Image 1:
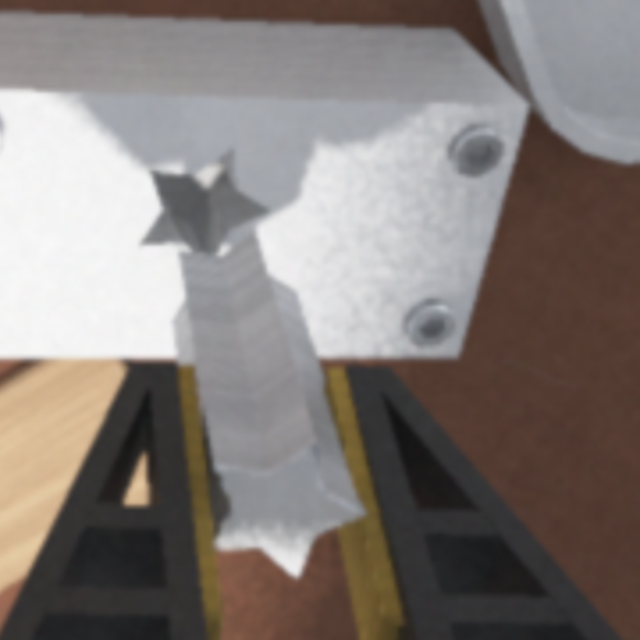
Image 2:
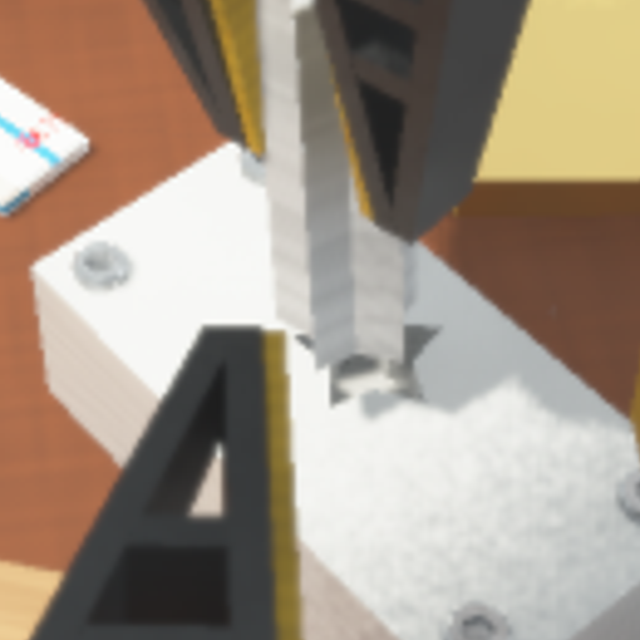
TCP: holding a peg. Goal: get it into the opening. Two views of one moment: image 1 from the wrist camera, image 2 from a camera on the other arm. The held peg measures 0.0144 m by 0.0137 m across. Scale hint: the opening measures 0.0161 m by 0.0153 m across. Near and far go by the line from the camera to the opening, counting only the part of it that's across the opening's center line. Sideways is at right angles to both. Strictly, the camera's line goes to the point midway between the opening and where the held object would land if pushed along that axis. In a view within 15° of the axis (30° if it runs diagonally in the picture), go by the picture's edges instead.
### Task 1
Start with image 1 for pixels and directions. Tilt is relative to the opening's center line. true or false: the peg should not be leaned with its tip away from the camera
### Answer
true

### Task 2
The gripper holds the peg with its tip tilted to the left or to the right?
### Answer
The tip is tilted to the right.

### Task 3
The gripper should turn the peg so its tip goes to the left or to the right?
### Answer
So the tip goes to the left.

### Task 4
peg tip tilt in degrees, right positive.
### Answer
6.1

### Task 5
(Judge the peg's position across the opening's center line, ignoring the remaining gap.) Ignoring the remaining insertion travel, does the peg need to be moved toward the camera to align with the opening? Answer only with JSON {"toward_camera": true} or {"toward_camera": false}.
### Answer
{"toward_camera": true}

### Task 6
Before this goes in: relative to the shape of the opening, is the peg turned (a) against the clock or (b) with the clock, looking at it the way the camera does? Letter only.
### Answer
a

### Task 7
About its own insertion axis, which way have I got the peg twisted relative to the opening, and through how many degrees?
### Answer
Counterclockwise, through 3.2 degrees.
